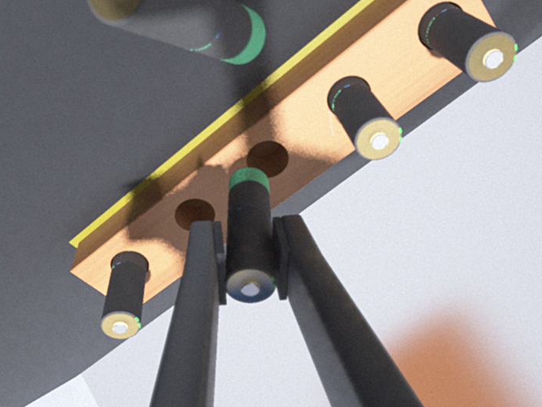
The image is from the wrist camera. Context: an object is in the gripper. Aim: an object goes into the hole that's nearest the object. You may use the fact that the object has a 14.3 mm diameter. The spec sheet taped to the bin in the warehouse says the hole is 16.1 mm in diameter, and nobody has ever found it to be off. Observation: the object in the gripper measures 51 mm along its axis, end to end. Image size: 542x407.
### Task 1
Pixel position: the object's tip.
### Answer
(248, 183)

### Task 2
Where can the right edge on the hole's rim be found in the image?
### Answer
(288, 155)

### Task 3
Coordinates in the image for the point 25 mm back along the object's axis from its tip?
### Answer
(249, 228)

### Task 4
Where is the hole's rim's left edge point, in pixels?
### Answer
(246, 164)

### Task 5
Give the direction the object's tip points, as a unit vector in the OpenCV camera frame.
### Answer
[0.01, -0.57, 0.82]

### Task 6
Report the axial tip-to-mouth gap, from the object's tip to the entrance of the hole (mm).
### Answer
10.0 mm

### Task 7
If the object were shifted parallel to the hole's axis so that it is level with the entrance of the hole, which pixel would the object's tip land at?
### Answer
(246, 168)

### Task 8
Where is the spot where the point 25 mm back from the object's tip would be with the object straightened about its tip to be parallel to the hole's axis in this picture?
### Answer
(256, 225)

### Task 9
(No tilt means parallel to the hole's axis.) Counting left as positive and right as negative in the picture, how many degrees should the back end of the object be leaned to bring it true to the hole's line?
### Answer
-5°

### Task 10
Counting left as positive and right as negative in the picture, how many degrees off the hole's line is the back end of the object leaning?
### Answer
5°

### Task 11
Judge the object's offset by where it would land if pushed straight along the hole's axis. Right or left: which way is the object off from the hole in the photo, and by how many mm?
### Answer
Left, 8.6 mm

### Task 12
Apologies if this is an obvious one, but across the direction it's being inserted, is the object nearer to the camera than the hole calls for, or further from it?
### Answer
further

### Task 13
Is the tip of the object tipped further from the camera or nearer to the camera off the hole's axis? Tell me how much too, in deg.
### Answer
Nearer, 1 deg
